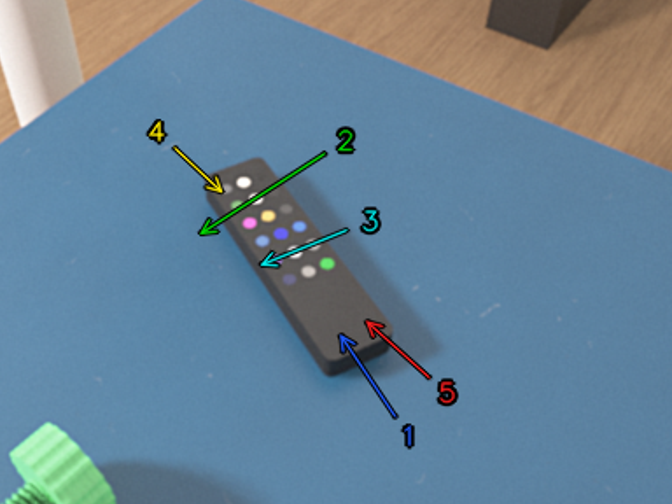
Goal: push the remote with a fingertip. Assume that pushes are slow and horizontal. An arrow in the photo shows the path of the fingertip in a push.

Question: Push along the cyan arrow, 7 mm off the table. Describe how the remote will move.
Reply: It slides, and turns counterclockwise by about 25° (seen from above).
